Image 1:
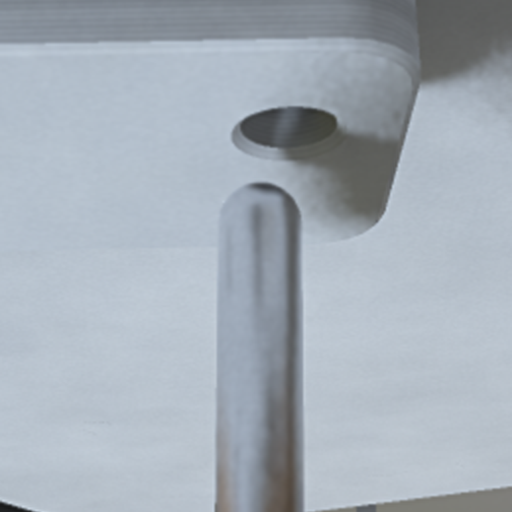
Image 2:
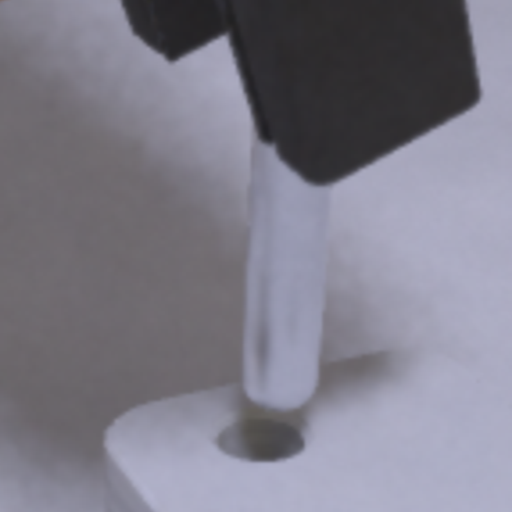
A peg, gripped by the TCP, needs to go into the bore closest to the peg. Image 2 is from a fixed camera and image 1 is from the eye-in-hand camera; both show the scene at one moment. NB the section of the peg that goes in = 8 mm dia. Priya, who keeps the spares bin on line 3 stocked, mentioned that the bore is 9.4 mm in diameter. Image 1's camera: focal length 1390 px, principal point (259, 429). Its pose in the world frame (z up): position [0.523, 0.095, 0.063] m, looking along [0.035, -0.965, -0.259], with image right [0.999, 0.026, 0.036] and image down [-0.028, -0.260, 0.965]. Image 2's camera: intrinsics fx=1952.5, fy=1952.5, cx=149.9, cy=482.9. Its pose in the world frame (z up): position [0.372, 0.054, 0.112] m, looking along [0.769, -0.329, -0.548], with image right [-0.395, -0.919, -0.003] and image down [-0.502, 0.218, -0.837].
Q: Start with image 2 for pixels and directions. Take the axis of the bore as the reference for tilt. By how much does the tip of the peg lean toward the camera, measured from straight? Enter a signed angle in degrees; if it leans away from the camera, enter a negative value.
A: -2°
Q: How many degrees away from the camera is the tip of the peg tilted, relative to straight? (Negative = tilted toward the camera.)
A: 2°
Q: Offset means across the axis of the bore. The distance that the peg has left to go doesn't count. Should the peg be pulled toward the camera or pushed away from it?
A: pushed
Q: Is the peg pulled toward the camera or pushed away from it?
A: pulled
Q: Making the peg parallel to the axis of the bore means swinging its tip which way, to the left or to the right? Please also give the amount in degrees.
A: right, 1°
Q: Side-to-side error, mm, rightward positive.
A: 1.7 mm
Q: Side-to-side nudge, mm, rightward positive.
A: -1.7 mm
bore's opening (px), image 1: (289, 134)
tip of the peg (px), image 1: (259, 186)
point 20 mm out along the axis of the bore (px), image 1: (298, 331)
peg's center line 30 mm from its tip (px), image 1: (259, 493)
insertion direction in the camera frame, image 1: [-0.04, -0.97, 0.26]
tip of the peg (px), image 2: (277, 405)
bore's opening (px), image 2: (260, 434)
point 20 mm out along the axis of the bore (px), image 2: (266, 267)
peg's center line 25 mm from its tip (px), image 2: (290, 189)
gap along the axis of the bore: 5.2 mm
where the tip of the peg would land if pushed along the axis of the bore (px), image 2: (276, 446)
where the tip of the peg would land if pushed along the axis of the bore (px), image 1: (257, 137)
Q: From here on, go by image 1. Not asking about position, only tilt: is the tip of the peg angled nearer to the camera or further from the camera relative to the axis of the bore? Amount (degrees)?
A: 0°
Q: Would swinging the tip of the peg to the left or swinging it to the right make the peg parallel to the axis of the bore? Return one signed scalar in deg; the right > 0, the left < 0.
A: -2
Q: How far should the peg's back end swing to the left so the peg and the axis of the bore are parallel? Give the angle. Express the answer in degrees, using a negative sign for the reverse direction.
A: -2
